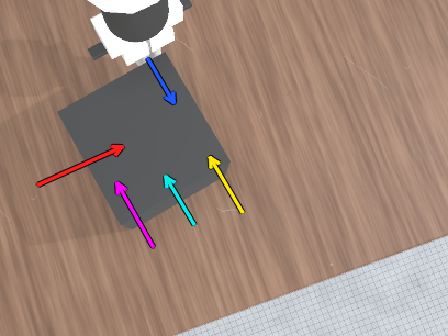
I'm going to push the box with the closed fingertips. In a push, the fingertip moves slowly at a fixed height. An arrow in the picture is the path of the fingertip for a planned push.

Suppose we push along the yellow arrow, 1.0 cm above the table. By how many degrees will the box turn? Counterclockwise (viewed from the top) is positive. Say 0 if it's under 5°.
13

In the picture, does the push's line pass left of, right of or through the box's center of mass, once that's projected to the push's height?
Right of it
